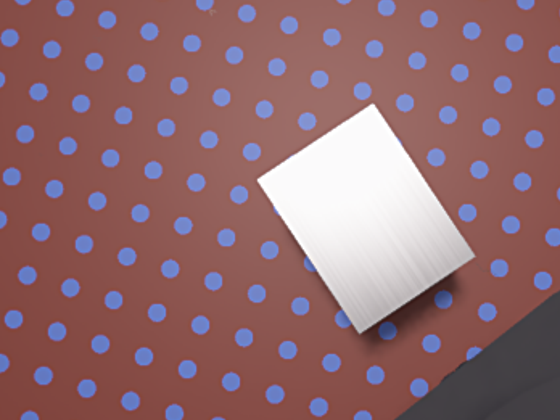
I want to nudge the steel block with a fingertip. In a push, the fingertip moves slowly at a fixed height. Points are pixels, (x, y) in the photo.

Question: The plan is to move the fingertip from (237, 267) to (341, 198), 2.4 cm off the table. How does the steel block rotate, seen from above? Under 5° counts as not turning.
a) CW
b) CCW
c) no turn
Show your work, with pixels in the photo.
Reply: In the photo, it goes mostly right.
The center of mass is at (366, 223).
The push's line passes above the center of mass.
Pushing right, above the center of mass, turns it clockwise.
Answer: a
